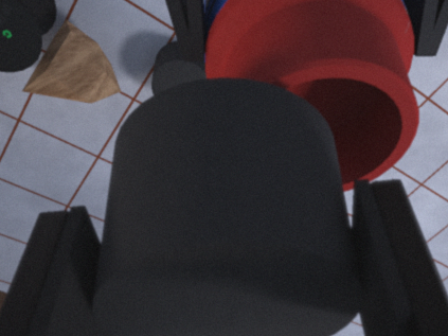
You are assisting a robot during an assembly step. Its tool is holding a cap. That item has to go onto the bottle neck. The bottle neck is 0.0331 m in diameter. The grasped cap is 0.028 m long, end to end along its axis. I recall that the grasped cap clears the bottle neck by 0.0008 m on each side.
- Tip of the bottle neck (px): [322, 140]
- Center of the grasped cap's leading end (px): [226, 162]
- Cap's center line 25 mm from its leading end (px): [230, 294]
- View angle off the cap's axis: 49 deg
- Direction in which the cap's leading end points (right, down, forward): [-0.06, -0.82, 0.57]
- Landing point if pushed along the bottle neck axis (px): [226, 154]
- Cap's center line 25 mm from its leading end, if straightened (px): [231, 293]
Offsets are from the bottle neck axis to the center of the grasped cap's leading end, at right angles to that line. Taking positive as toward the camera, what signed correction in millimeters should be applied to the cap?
+0.8 mm
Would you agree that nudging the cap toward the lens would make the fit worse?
No
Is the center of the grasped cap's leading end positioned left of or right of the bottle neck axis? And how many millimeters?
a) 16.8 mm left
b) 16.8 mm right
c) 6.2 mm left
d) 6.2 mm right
a
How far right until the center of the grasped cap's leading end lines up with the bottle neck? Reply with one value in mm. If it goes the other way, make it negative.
16.8
